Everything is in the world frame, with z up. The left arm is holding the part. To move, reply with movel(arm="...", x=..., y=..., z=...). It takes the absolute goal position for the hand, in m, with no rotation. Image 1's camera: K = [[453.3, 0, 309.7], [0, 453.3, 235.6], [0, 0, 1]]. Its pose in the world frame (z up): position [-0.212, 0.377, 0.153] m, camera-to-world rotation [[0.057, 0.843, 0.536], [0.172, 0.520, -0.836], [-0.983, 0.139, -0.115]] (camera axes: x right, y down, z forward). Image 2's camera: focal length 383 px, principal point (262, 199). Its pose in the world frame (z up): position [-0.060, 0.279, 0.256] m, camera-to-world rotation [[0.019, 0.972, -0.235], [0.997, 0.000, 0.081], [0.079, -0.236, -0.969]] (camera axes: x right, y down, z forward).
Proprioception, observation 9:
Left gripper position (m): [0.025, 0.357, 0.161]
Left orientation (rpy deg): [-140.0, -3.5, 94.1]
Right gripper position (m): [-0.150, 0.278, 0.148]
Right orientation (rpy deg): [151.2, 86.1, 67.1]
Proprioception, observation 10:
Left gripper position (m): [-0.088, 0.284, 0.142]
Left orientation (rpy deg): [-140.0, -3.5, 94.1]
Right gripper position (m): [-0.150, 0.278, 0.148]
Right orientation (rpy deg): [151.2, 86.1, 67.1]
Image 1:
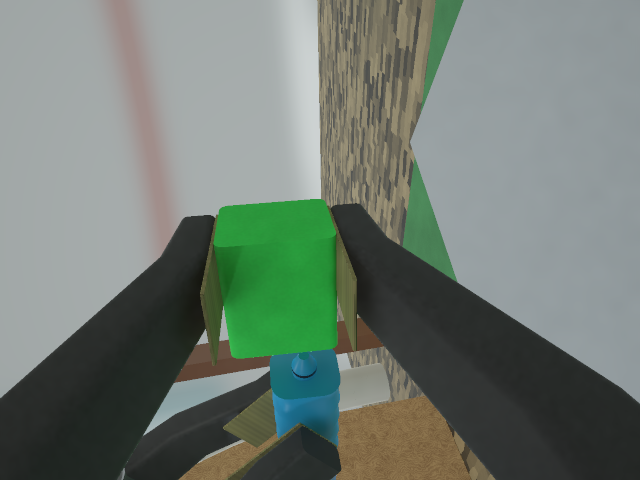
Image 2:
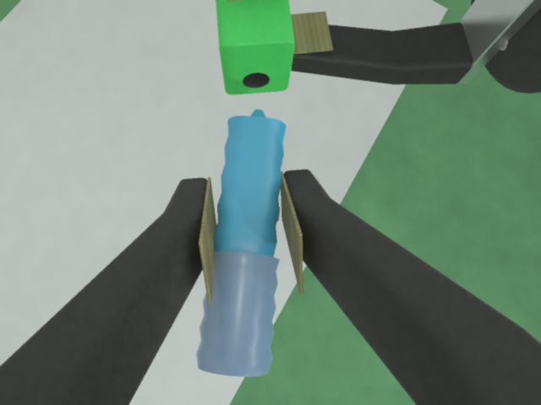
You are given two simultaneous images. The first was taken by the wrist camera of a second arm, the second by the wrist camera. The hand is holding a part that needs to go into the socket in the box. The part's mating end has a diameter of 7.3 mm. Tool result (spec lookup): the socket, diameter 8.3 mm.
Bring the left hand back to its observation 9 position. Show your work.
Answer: Now at [-0.088, 0.284, 0.142]
Move by [0.113, 0.073, 0.019]
x: -0.088 + 0.113 = 0.025
y: 0.284 + 0.073 = 0.357
z: 0.142 + 0.019 = 0.161
=> movel(arm="left", x=0.025, y=0.357, z=0.161)

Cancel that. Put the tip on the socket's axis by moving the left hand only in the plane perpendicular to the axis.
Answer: movel(arm="left", x=-0.088, y=0.284, z=0.142)
